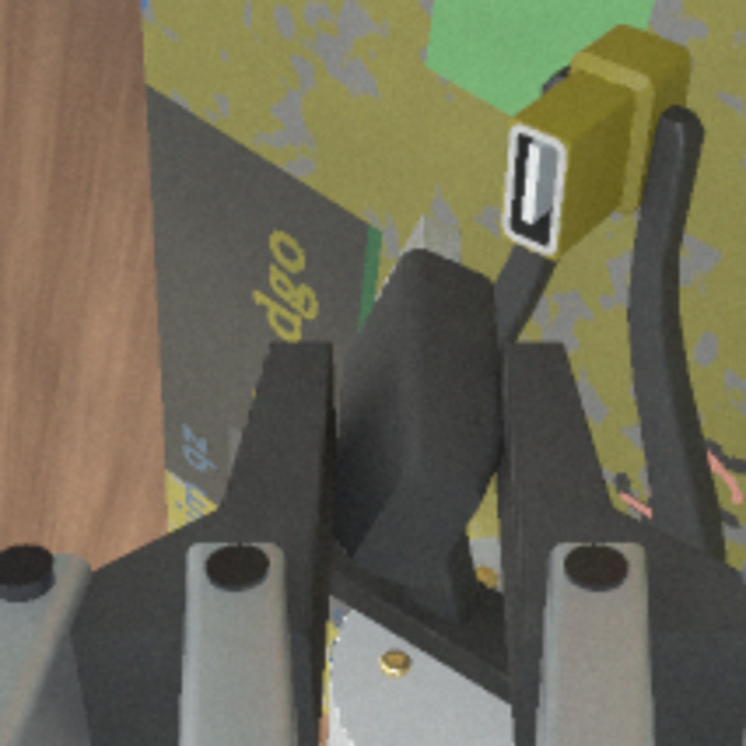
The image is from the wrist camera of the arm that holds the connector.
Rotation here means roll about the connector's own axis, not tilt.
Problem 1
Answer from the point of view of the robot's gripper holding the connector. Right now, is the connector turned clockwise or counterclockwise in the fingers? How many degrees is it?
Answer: Clockwise, 26°
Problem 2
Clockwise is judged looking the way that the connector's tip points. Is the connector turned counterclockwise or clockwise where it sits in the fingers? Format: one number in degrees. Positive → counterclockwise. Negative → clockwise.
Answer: -26
